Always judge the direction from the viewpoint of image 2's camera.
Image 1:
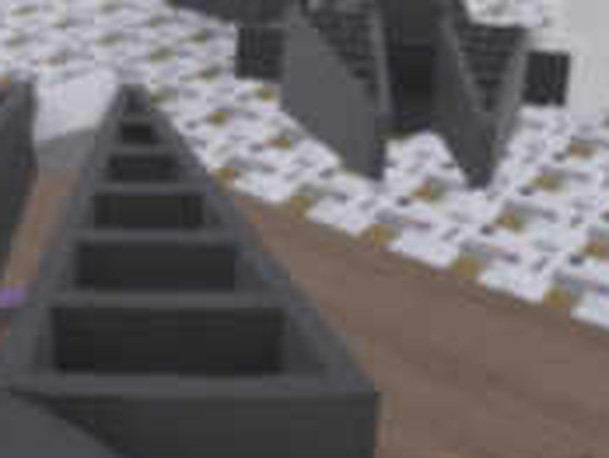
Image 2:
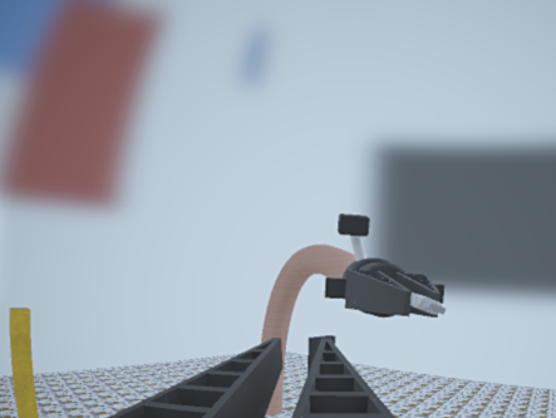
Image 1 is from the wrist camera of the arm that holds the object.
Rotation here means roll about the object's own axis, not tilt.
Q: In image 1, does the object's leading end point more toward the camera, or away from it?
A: away
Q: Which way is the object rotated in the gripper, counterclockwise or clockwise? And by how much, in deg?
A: 19° clockwise
